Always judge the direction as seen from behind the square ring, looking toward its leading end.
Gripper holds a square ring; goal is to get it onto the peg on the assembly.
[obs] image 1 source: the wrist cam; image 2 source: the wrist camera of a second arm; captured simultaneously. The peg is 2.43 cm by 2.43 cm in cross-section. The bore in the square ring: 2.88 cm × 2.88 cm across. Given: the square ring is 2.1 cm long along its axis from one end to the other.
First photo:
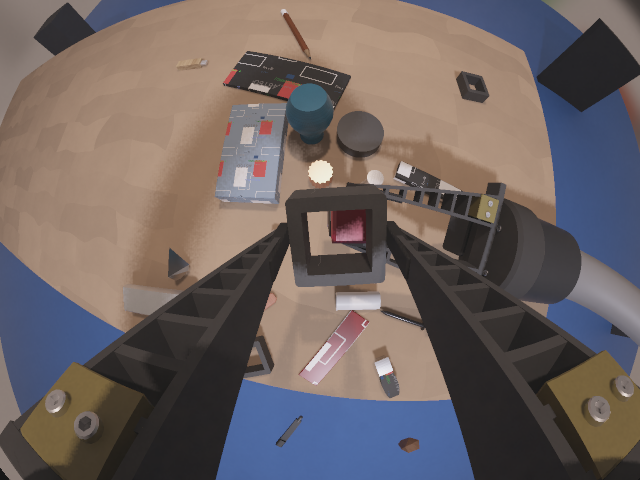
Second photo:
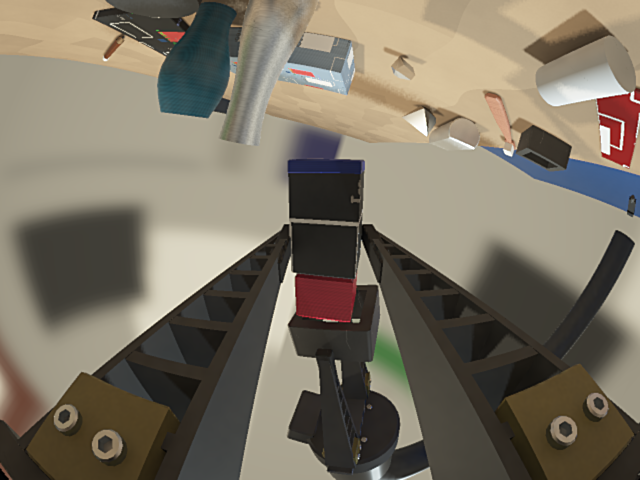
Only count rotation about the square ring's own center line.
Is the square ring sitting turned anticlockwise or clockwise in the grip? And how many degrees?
Anticlockwise, 2 deg
